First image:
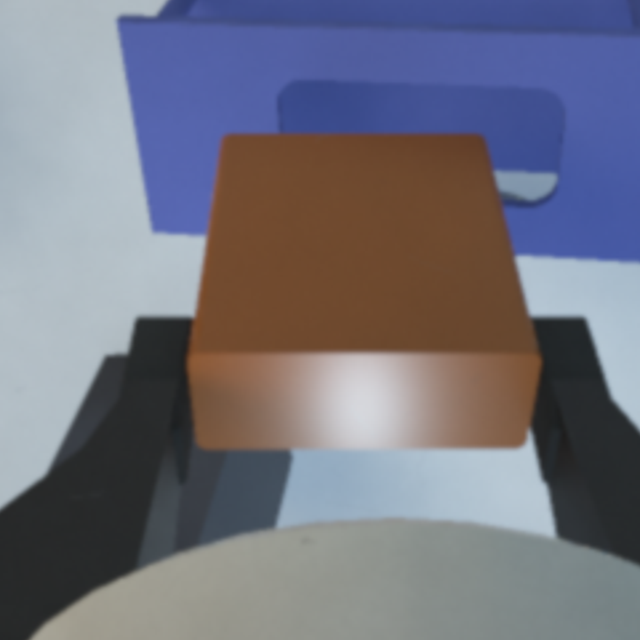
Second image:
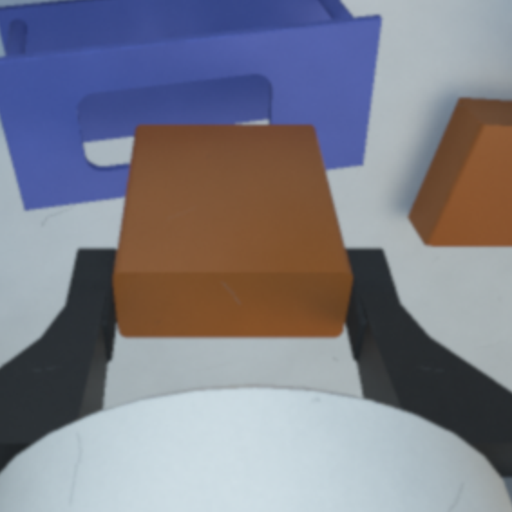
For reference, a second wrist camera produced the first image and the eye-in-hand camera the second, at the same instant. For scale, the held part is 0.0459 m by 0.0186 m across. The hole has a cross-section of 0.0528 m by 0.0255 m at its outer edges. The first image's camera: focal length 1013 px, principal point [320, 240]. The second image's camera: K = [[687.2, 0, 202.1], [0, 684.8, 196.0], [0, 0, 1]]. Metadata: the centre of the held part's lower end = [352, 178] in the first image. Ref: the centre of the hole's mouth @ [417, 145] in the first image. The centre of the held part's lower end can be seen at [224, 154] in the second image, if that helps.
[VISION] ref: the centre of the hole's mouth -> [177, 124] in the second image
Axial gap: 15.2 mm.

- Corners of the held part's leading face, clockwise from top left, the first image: [219, 133], [487, 133], [477, 221], [225, 221]
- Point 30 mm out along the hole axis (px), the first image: [401, 236]
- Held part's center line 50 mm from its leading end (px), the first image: [361, 380]
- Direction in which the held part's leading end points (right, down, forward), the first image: [0.00, -0.60, 0.80]
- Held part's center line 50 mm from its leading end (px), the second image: [231, 291]
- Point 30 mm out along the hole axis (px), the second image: [194, 189]
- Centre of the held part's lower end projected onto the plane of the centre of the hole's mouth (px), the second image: [214, 123]
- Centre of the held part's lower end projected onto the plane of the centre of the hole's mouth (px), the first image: [363, 136]
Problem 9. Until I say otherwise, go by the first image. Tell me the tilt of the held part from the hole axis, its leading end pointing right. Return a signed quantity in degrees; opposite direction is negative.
-9
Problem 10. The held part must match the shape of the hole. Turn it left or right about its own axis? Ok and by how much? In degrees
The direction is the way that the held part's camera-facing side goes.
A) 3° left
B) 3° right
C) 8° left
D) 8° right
A
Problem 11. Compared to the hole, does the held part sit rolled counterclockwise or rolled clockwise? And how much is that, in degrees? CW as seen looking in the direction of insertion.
Clockwise, 3°
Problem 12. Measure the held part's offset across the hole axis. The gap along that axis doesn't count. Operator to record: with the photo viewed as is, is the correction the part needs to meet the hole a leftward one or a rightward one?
Rightward
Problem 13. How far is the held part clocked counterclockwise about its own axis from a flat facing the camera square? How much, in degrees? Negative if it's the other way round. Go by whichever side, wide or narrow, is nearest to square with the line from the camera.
-3
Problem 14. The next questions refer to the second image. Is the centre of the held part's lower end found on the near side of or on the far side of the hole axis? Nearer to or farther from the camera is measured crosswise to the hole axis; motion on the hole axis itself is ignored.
Far side
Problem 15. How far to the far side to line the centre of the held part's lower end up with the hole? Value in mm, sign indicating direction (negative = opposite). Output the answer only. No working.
-3.3
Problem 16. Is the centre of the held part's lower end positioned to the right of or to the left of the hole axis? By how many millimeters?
Right, 9.7 mm
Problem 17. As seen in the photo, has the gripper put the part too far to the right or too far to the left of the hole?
It has put it too far to the right.
